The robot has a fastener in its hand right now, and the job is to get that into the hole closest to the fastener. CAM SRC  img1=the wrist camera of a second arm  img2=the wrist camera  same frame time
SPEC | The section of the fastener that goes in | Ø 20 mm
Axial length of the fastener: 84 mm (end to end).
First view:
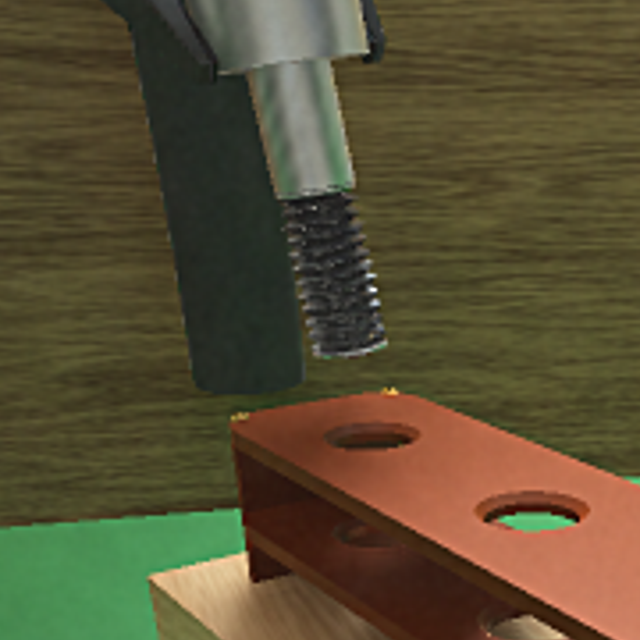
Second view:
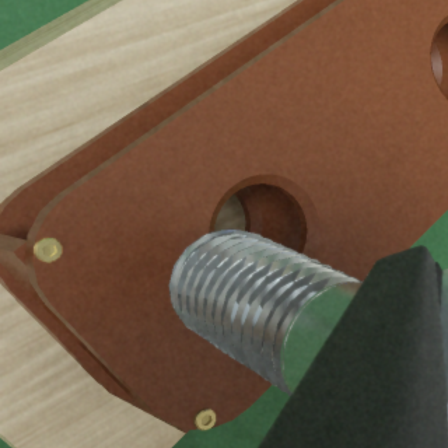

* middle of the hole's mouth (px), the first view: (372, 435)
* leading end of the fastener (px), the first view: (351, 350)
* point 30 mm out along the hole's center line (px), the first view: (362, 312)
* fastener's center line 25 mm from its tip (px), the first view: (328, 248)
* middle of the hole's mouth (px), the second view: (267, 233)
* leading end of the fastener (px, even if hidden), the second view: (223, 281)
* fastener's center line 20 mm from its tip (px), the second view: (279, 311)
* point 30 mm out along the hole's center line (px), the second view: (349, 245)
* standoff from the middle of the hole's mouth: 17.1 mm
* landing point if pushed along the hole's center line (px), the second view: (182, 271)
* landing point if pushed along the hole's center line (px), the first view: (356, 416)
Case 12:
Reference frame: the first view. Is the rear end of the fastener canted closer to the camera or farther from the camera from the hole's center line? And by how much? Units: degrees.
2 degrees farther
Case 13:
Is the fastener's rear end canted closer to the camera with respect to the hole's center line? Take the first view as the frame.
no
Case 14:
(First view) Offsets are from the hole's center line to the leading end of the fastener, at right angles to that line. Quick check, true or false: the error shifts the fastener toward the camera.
False
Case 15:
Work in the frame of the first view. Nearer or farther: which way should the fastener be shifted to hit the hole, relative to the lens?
Nearer
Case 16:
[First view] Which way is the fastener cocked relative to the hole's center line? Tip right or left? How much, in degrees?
8 degrees right
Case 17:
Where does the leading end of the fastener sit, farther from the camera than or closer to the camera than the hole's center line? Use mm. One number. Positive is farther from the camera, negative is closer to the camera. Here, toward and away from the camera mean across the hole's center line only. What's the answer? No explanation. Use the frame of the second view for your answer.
-15.5
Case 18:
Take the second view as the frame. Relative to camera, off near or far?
Near
